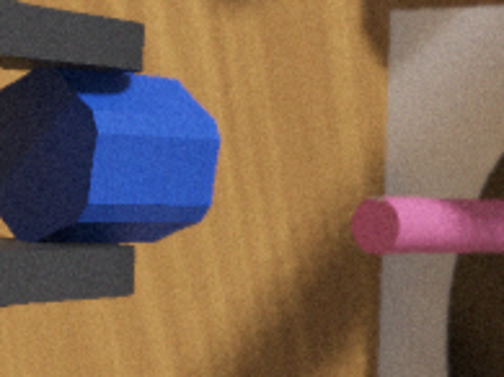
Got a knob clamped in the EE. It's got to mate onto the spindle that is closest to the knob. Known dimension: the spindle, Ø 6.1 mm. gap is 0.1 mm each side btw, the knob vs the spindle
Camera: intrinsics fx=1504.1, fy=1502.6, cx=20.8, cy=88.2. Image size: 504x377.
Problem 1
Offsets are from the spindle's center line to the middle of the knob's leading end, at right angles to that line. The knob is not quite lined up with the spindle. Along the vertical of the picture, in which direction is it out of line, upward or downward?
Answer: Upward
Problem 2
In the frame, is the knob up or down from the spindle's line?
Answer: It's up from the line in the frame.
